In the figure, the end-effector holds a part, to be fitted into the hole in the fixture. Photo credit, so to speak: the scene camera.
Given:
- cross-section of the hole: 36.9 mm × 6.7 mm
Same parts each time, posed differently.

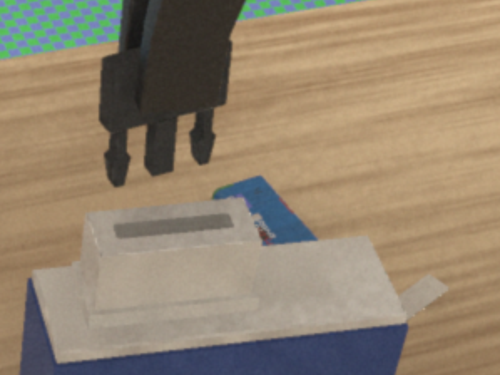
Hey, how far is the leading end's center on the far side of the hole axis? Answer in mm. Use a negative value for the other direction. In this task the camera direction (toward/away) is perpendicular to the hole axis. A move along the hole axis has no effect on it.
18.0

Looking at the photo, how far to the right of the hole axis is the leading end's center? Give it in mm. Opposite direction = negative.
-7.1

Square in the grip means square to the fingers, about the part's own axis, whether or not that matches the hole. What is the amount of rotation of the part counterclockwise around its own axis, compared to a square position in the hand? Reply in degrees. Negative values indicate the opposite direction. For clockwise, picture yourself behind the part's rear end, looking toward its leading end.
12
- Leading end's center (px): (158, 170)
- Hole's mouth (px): (173, 225)

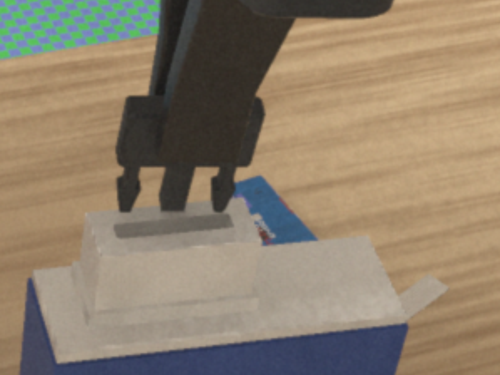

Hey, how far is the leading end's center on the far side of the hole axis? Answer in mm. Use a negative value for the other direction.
7.0

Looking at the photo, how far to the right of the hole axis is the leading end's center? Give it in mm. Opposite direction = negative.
-1.8

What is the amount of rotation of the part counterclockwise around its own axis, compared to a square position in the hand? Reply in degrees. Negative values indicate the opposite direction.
0
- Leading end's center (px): (171, 204)
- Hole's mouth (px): (173, 225)

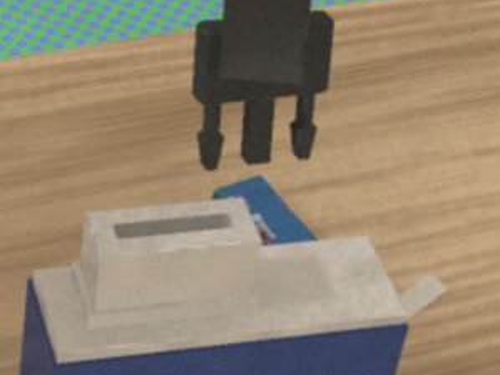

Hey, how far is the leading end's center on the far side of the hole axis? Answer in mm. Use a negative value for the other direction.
8.6

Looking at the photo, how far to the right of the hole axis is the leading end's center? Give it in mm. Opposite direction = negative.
20.6

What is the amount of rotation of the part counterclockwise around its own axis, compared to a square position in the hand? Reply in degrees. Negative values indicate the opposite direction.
25
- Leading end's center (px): (255, 160)
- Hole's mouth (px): (173, 225)

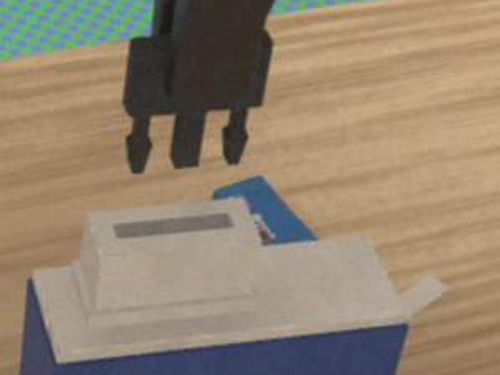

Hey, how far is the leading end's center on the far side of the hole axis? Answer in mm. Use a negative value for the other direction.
0.0

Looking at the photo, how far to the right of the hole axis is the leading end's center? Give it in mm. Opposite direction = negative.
0.0

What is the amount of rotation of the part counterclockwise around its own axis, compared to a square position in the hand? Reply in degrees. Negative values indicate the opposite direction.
0
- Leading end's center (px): (183, 162)
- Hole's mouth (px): (173, 225)
